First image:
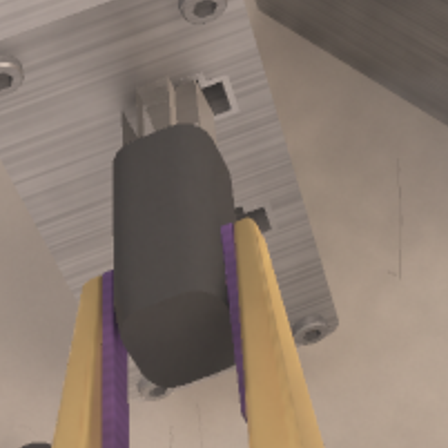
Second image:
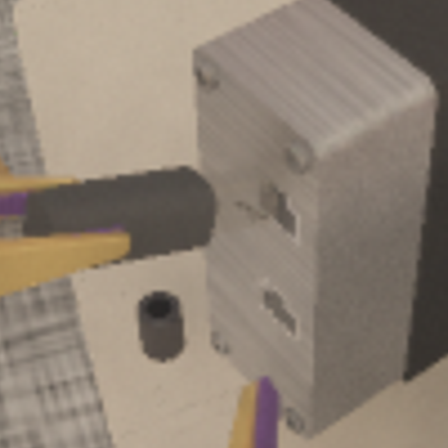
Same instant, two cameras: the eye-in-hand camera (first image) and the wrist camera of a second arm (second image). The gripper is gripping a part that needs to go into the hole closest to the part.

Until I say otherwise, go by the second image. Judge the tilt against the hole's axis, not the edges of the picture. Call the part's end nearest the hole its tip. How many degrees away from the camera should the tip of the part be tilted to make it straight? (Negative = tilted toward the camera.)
-10°
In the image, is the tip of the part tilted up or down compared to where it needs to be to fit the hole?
down
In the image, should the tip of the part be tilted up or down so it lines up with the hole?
up
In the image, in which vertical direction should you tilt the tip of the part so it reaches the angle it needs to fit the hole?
Up
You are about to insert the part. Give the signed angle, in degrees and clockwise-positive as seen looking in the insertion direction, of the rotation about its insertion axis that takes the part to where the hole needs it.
+8°
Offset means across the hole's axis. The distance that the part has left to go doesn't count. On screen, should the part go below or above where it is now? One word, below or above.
below
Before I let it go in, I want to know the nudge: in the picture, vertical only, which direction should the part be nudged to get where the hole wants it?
Down
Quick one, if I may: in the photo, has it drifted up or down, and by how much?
Up, 4.5 mm
